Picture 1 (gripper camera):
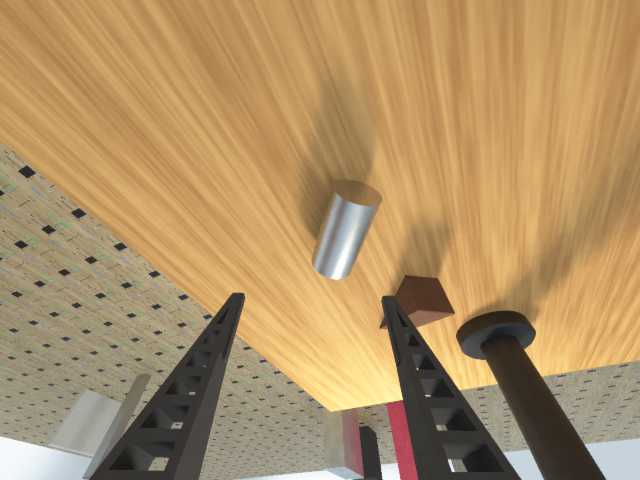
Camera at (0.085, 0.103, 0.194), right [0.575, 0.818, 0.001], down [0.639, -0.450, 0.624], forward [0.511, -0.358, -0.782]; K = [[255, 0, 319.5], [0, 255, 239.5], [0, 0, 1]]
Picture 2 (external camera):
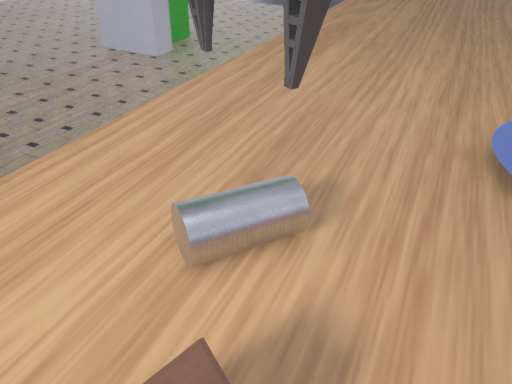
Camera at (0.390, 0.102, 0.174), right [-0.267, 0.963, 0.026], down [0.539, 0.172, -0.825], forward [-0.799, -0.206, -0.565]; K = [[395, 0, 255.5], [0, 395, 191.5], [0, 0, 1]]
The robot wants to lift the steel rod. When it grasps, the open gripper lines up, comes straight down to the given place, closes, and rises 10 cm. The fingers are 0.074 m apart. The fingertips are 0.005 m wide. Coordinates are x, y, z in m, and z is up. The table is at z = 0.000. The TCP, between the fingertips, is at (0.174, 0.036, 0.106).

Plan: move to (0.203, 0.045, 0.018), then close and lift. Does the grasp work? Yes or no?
Yes

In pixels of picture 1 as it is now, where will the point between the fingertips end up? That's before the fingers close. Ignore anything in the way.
(343, 229)

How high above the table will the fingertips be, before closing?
0.018 m
